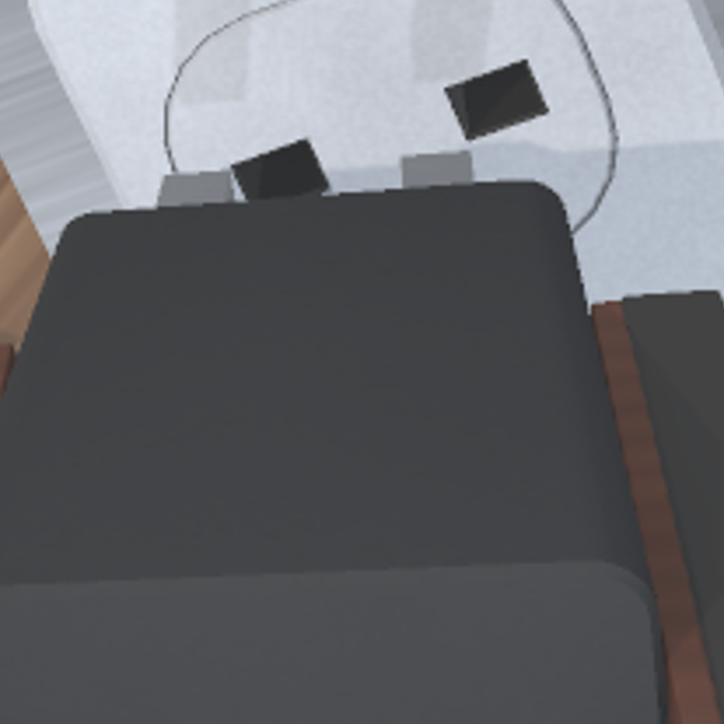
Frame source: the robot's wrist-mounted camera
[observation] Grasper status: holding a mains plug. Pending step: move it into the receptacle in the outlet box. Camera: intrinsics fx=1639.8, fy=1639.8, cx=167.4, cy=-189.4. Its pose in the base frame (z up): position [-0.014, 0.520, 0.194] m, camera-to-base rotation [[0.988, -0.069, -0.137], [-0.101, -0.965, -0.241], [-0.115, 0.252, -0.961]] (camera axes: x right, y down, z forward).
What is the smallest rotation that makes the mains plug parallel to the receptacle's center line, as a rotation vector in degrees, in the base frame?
[0, 0, 0]
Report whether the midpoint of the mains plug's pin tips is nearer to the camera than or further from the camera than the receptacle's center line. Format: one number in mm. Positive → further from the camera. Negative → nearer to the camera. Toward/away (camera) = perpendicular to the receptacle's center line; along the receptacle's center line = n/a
2
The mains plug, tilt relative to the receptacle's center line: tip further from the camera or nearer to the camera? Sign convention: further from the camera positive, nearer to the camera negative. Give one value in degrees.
0
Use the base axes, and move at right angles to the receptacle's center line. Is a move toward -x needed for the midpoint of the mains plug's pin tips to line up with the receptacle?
No
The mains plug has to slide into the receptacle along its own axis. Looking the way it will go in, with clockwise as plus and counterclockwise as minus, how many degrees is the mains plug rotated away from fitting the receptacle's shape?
+16°
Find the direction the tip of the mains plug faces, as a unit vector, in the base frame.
[0.00, 0.01, -1.00]
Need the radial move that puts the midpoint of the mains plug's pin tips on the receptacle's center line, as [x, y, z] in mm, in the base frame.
[6.5, 1.1, 0.0]
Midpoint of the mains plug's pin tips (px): (317, 180)
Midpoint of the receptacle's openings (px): (387, 139)
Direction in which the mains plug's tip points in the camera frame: [0.12, -0.26, 0.96]
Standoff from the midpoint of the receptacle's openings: 6 mm
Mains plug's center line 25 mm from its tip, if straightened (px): (309, 330)
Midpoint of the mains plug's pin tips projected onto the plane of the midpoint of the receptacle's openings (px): (319, 152)
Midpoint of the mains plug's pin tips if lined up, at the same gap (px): (387, 166)
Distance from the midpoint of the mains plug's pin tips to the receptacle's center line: 7 mm
